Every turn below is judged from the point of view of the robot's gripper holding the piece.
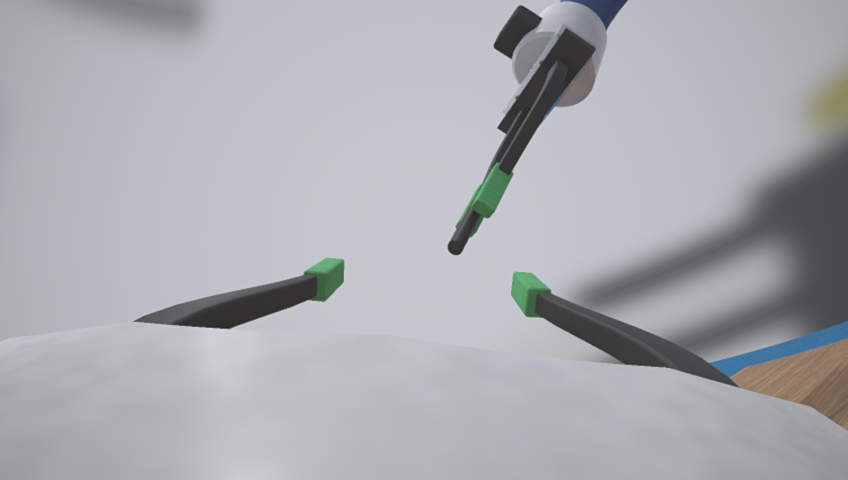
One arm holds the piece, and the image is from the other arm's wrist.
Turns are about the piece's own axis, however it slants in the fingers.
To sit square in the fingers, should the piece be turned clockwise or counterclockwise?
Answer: Counterclockwise
